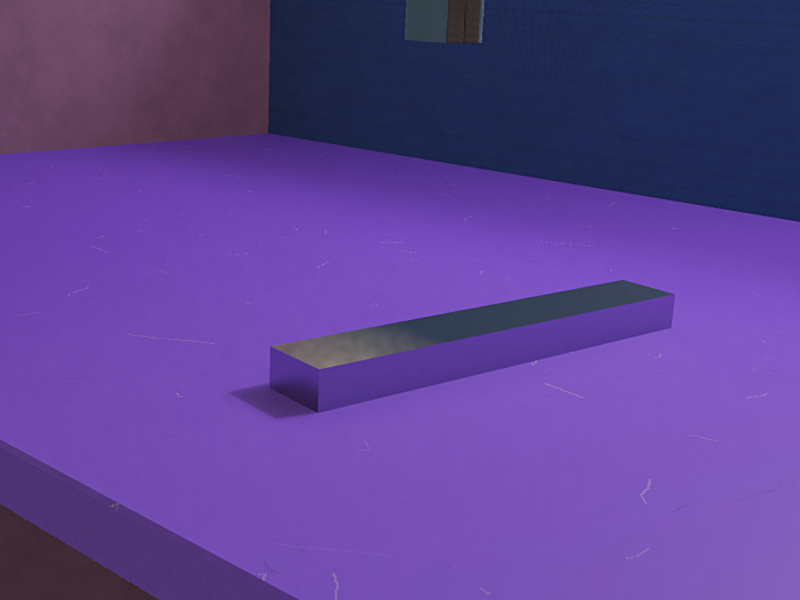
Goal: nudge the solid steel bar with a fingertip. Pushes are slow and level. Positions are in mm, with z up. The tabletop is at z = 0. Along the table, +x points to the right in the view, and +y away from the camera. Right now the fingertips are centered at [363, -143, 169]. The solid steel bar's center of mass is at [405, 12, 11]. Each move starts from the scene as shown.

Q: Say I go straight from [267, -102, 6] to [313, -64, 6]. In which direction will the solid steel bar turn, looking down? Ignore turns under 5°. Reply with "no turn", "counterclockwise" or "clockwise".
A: no turn

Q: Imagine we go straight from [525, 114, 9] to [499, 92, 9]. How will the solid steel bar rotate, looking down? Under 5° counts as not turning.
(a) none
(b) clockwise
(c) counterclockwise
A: a

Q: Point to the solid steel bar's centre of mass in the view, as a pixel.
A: [494, 336]

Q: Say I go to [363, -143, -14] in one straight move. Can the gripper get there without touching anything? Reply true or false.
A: false
